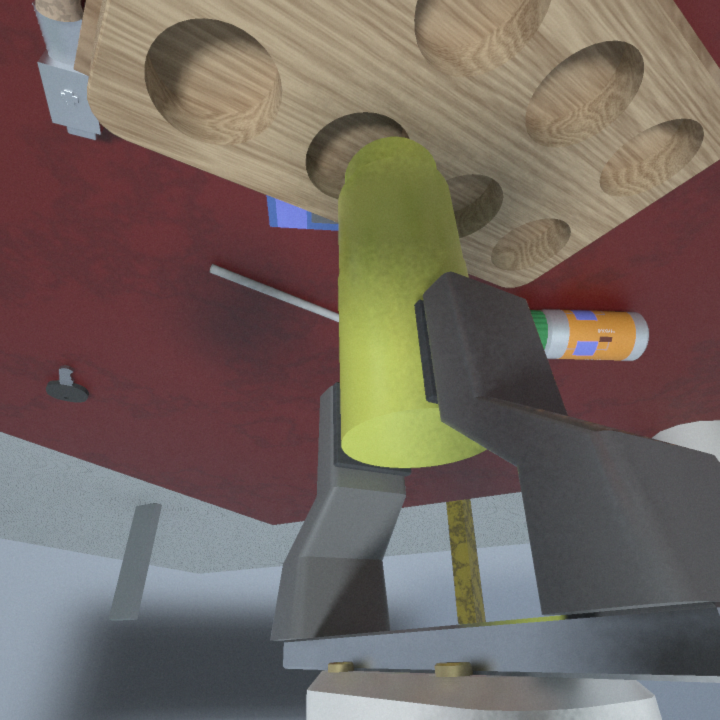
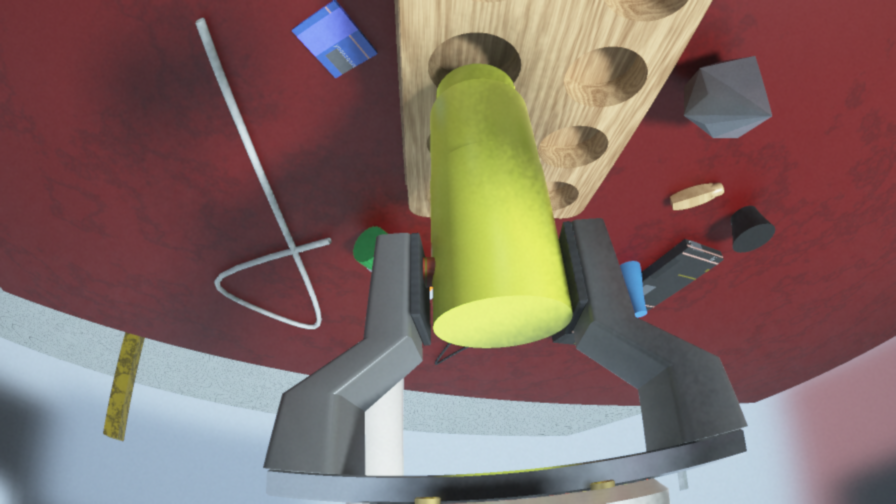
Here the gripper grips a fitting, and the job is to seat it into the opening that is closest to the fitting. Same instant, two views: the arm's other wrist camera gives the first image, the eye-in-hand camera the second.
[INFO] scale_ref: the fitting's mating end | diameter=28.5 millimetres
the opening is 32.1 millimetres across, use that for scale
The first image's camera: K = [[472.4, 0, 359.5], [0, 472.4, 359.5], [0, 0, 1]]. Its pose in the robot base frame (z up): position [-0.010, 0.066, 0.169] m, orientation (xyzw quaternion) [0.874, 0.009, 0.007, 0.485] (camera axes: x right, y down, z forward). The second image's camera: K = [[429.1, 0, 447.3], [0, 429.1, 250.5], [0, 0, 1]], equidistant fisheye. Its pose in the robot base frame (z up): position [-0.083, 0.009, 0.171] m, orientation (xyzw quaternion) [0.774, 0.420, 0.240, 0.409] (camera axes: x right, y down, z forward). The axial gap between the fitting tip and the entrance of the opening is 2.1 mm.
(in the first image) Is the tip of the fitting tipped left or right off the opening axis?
right

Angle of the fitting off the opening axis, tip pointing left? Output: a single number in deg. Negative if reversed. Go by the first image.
-5.1

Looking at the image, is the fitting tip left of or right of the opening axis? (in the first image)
right

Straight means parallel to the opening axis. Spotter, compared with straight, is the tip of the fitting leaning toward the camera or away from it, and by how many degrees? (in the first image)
Away from the camera, 6.8°

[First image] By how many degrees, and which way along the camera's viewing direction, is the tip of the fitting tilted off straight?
6.8° away from the camera

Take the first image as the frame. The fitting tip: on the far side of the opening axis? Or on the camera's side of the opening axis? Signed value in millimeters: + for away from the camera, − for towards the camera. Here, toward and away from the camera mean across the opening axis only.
7.3

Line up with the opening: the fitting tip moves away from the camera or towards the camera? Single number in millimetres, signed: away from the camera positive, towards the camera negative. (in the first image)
-7.3
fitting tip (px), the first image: (390, 176)
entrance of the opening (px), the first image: (359, 160)
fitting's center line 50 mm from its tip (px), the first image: (404, 305)
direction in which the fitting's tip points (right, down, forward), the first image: [-0.04, -0.85, 0.52]
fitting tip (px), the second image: (475, 94)
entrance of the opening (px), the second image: (474, 68)
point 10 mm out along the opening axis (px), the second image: (476, 88)
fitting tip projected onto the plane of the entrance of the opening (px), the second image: (475, 89)
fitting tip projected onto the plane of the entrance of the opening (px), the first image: (389, 171)
